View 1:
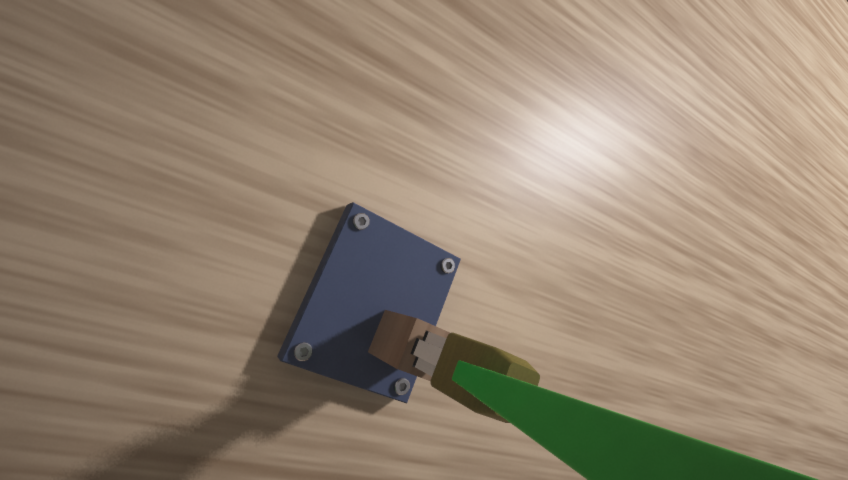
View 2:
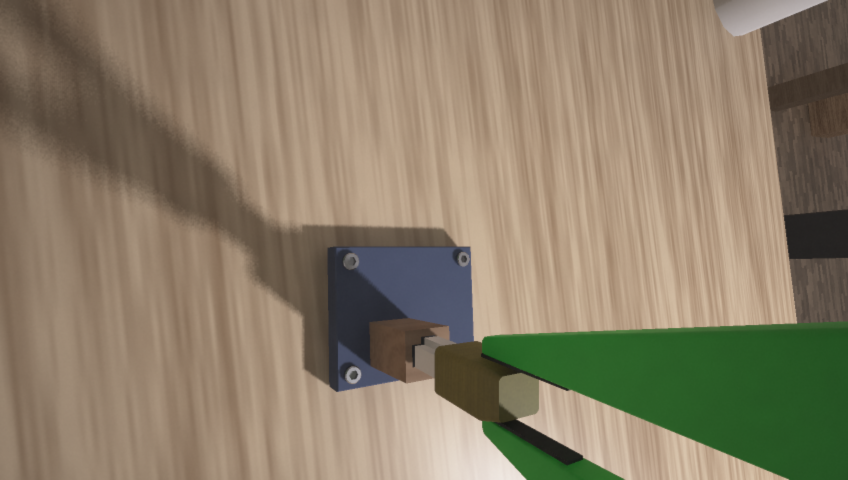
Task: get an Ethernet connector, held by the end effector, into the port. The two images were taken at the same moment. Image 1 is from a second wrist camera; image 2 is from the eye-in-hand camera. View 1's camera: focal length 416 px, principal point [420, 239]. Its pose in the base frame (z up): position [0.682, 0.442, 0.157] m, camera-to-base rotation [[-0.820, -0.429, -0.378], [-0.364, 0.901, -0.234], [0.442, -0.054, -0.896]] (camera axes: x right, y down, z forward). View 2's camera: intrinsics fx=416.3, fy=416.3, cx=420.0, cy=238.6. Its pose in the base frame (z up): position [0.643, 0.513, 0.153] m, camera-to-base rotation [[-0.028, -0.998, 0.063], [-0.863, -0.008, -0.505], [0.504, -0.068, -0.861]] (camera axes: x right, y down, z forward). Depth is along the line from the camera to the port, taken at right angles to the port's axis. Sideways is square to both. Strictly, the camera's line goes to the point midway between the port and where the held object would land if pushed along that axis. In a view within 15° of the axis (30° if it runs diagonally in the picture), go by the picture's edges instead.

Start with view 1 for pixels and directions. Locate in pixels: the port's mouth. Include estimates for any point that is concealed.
[427, 351]
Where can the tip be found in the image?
[429, 352]
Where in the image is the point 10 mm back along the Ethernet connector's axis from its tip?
[446, 360]
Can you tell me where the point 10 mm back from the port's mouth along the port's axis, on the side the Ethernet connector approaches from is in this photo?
[443, 357]
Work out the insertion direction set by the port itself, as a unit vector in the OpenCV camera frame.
[-0.44, 0.05, 0.90]
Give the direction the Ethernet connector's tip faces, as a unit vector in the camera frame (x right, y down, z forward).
[-0.48, 0.00, 0.88]
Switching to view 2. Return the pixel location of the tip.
[430, 354]
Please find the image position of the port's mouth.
[428, 353]
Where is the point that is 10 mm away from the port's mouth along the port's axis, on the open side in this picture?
[445, 359]
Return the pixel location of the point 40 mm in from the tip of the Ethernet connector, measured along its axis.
[517, 394]
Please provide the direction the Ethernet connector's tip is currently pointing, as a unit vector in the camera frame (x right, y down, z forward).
[-0.48, 0.00, 0.88]
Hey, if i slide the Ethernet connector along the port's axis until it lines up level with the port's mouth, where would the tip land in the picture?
[428, 353]
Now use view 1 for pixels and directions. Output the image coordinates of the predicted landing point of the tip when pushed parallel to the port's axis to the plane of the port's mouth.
[427, 351]
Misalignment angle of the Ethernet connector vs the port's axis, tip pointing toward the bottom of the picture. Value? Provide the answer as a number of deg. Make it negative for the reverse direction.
-1
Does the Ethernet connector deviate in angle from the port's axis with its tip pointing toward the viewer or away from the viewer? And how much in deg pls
Toward, 4°
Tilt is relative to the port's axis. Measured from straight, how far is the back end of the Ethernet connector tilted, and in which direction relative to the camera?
4°, away from the camera
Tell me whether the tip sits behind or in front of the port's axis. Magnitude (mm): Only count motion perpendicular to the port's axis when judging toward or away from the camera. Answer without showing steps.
In front, 0.1 mm
